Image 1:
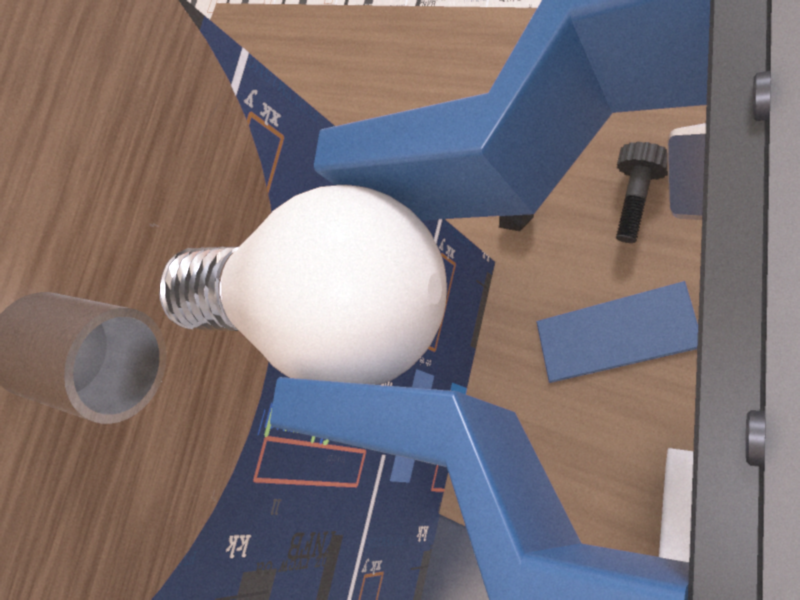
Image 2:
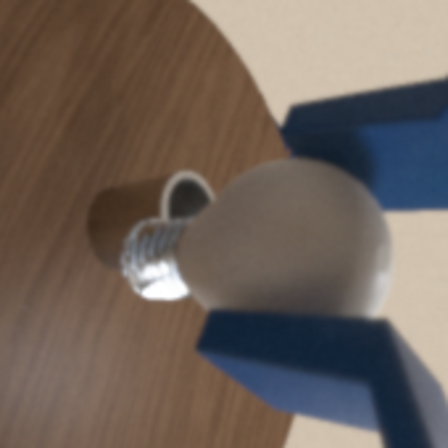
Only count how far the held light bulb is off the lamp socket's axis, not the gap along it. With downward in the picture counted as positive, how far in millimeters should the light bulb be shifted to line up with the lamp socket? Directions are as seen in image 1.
+14.6 mm
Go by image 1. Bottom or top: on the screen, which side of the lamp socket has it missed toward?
top
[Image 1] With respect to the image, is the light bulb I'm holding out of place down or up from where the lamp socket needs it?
up
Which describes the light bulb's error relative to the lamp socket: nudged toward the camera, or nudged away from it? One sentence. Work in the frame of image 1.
It's nudged away from the camera.
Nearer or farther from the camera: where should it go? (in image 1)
nearer
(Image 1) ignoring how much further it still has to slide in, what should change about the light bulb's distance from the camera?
make it closer
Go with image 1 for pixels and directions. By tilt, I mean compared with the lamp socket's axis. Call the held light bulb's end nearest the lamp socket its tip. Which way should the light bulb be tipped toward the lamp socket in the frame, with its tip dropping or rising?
rising
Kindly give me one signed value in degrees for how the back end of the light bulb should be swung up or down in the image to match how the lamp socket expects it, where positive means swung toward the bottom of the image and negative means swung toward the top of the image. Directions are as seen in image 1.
+7°
